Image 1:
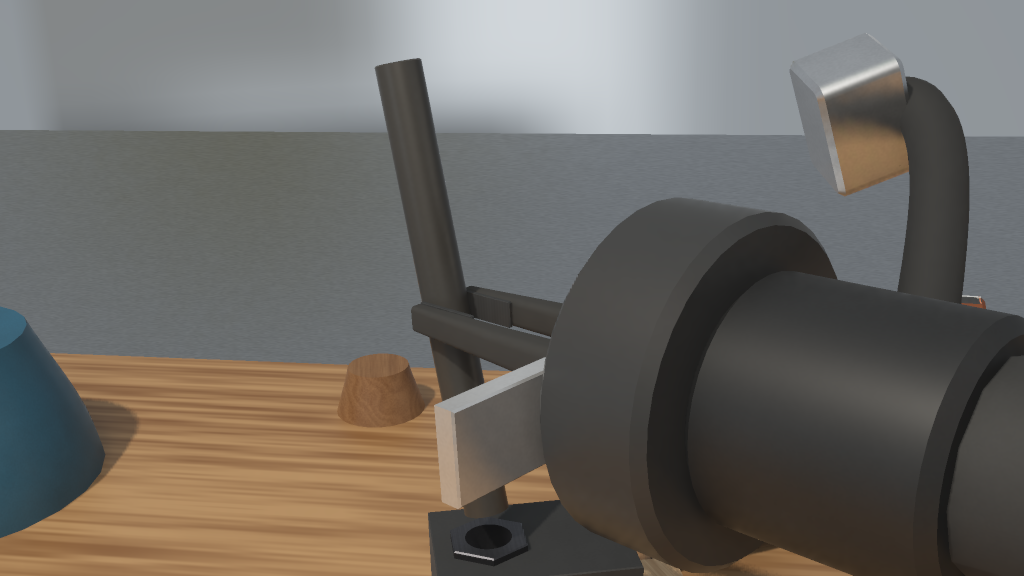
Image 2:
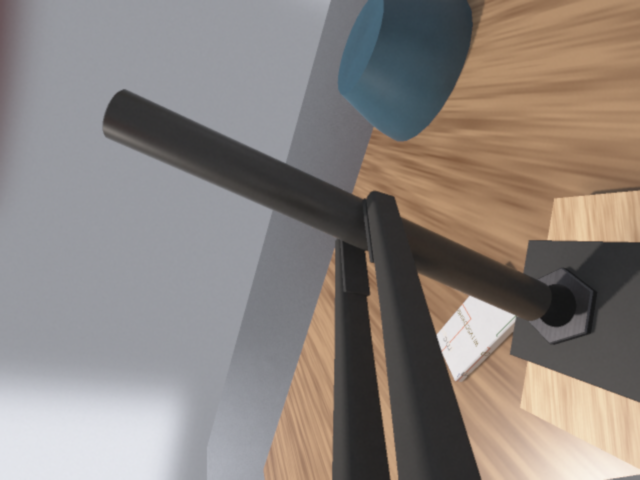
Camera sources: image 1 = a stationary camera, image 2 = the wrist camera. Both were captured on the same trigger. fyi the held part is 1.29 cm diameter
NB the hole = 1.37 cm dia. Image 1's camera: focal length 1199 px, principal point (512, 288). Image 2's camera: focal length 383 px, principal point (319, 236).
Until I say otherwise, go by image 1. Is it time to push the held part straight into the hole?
Not yet. Swing the held part's tail end 9° to the right and 10° toward the viewer, pivoting on its tip. Then guide it straight in.
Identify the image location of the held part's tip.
(486, 509)
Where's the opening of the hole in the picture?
(488, 536)
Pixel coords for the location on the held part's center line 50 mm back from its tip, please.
(453, 341)
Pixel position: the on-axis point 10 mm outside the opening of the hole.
(487, 506)
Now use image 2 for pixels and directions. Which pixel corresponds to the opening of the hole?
(555, 305)
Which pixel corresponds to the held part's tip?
(533, 300)
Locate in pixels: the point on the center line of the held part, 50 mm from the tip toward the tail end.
(393, 238)
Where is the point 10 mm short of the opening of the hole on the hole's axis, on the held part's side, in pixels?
(531, 300)
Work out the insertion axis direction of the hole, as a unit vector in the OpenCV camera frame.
[0.92, 0.21, 0.33]
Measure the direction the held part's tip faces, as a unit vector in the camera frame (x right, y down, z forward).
[0.90, 0.39, 0.19]
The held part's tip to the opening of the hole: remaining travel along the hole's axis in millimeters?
9.0 mm
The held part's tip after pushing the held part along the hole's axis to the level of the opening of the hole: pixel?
(554, 305)
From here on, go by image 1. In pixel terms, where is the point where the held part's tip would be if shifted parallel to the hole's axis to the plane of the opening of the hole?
(487, 536)
